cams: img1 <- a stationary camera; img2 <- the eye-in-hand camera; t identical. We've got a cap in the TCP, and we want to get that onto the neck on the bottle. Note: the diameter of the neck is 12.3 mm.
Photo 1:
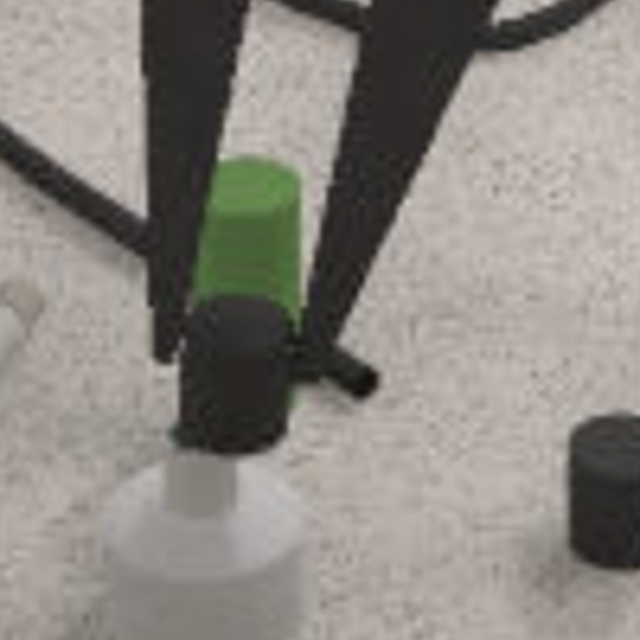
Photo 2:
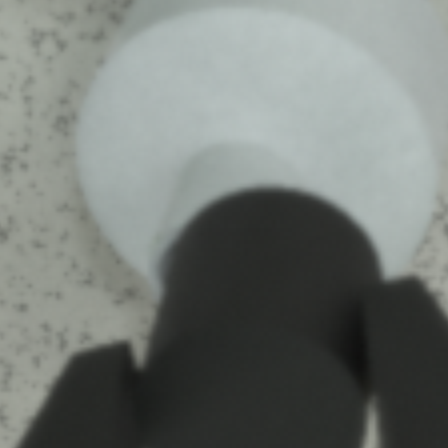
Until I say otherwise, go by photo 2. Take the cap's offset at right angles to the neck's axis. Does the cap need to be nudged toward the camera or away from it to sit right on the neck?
Away from it

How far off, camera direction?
2.8 mm too close to the camera.

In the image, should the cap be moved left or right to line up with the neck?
Left

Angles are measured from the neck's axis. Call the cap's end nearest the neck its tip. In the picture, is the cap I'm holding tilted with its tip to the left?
Yes

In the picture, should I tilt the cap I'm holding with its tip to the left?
No

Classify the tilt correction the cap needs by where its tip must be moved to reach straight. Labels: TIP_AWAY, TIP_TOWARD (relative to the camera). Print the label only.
TIP_TOWARD
